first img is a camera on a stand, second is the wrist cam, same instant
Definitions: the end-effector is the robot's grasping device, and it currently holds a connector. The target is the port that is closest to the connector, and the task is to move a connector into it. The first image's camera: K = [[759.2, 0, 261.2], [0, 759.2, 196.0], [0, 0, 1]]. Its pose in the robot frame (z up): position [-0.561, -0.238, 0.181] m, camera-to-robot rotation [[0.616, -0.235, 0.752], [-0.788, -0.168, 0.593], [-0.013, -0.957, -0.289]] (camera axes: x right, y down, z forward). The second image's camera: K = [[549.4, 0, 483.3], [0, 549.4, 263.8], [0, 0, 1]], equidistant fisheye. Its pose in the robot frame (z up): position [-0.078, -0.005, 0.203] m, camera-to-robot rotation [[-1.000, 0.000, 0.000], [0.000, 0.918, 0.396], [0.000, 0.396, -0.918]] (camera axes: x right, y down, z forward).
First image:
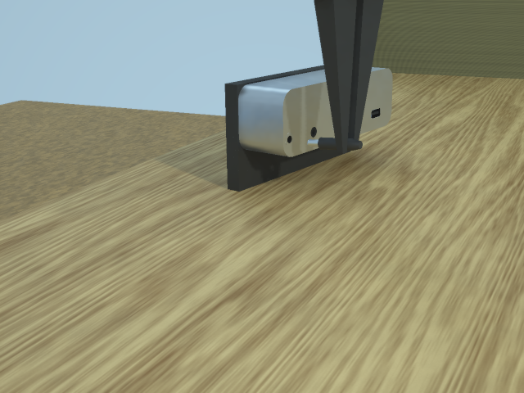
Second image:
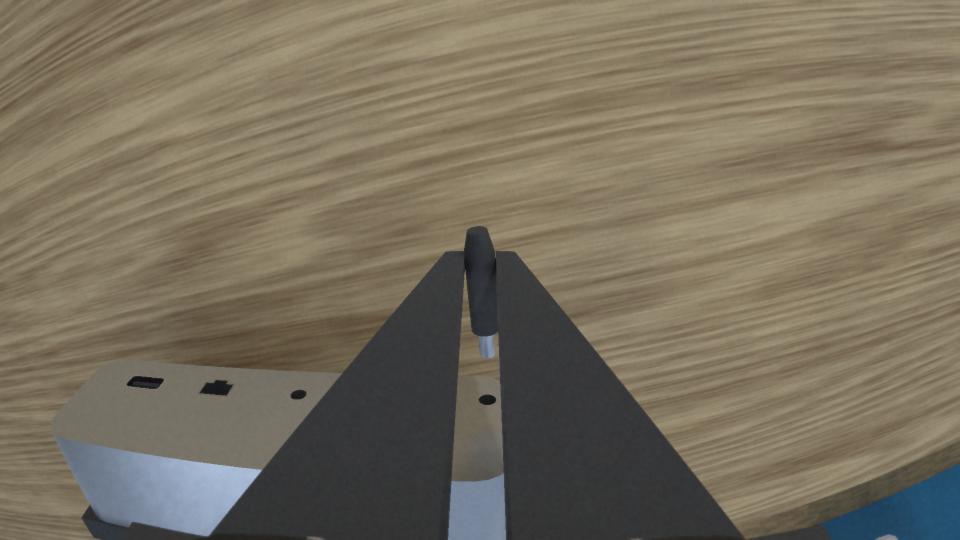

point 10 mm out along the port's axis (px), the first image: [299, 141]
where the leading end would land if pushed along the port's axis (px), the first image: [289, 139]
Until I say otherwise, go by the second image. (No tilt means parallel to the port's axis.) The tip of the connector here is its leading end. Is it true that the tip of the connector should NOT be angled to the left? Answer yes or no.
no
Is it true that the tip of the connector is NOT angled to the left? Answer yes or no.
yes
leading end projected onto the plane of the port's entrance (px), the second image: [487, 399]
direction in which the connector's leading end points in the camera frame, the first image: [-0.83, -0.08, 0.56]
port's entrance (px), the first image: [289, 139]
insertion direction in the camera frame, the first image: [-0.79, -0.17, 0.59]
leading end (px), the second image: [488, 355]
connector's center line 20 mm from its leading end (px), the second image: [483, 304]
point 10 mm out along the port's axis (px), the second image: [487, 376]
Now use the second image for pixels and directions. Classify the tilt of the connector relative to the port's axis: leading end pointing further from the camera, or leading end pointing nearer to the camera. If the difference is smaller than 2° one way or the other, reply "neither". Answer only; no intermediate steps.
further
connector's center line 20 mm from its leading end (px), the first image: [330, 143]
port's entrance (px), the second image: [487, 399]
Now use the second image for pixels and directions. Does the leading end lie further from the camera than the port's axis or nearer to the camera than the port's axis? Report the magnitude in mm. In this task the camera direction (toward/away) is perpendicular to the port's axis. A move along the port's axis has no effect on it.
0 mm
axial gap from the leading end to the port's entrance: 19 mm
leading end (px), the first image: [308, 142]
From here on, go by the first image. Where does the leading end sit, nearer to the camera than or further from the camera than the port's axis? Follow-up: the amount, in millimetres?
0 mm
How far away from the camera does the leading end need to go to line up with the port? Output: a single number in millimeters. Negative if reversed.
0
